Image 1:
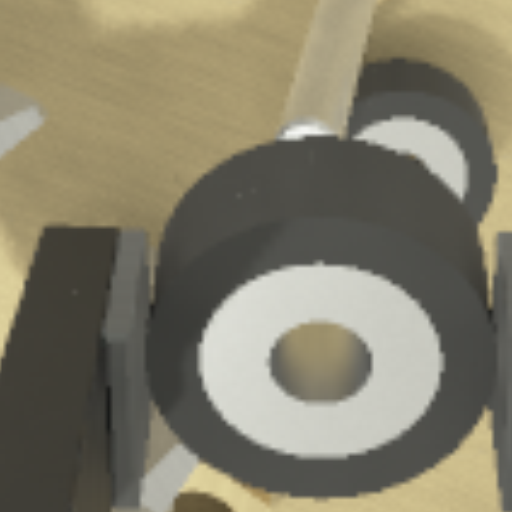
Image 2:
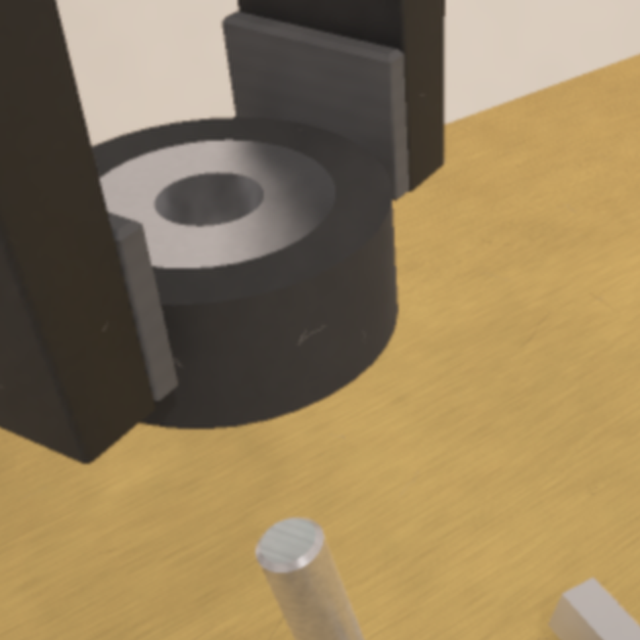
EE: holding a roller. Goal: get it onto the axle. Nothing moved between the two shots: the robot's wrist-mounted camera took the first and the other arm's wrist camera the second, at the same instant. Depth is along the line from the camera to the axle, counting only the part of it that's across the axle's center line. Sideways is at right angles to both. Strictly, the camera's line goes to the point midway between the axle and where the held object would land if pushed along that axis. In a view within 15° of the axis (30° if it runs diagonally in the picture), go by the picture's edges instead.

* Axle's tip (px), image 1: (306, 150)
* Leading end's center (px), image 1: (320, 269)
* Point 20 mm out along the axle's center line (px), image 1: (281, 242)
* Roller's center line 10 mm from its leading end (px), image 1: (320, 338)
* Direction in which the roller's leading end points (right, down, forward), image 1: [0.03, -0.40, 0.92]
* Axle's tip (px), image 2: (288, 540)
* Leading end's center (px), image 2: (231, 321)
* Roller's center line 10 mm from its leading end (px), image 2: (215, 232)
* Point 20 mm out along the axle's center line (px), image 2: (232, 409)
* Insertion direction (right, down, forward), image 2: [0.12, 0.76, 0.64]
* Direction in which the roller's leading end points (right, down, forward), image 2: [-0.03, 0.80, 0.60]
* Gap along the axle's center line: 27 mm
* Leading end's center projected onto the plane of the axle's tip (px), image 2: (303, 504)
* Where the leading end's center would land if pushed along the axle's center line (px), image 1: (349, 142)

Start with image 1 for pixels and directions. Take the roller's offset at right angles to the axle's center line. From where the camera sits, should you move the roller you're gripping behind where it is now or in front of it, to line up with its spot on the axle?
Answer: Behind

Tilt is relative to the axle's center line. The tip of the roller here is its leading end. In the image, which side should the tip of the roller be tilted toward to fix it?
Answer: Right

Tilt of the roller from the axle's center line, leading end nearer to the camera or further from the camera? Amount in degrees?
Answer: Nearer, 5 deg

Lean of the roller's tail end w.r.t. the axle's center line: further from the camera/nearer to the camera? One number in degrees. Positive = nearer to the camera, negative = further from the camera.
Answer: -5

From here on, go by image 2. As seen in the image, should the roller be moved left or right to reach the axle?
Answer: Left

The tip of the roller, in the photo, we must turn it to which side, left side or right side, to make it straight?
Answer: right

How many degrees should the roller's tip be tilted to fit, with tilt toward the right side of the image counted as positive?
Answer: 9°
